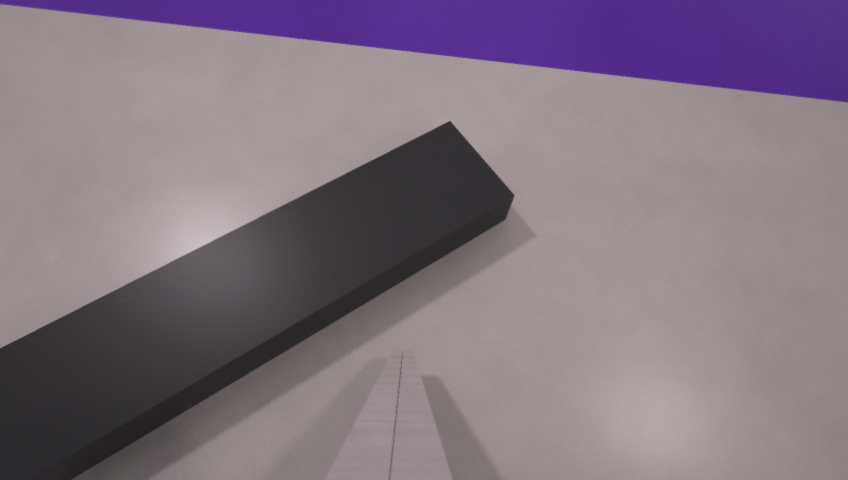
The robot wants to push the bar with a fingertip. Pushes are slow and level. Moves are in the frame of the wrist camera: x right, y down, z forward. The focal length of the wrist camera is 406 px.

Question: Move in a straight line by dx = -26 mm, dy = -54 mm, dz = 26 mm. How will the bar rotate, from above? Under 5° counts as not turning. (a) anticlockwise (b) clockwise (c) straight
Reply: a
